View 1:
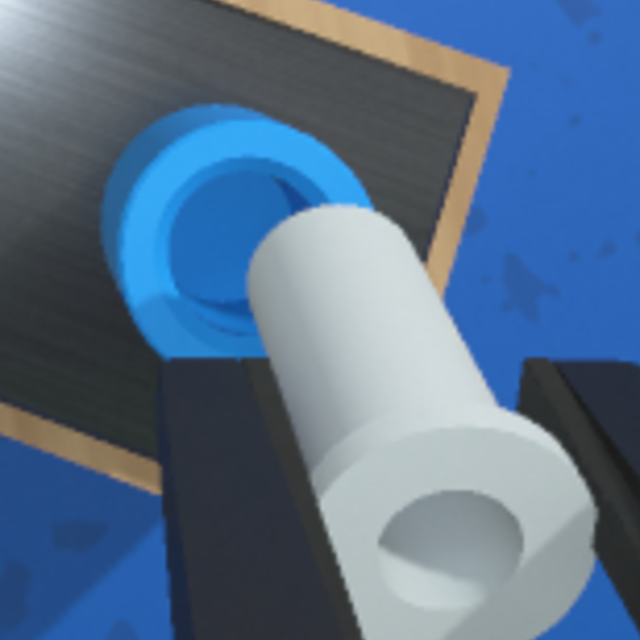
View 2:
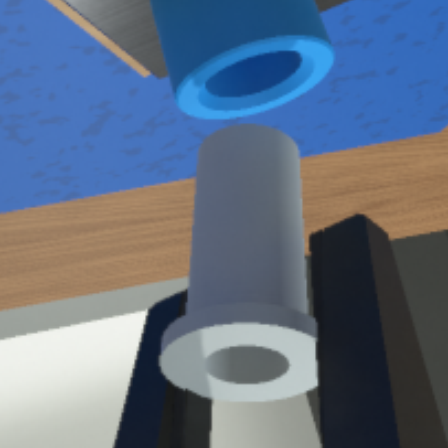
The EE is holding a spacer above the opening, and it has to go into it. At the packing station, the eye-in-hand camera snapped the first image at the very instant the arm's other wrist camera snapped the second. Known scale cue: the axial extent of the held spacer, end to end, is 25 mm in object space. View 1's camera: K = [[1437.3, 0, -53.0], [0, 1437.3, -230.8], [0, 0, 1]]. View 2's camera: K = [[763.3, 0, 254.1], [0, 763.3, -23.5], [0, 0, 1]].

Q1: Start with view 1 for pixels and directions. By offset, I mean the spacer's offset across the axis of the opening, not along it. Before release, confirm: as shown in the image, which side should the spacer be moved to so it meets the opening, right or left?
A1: Left
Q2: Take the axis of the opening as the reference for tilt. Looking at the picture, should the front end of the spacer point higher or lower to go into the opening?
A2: lower
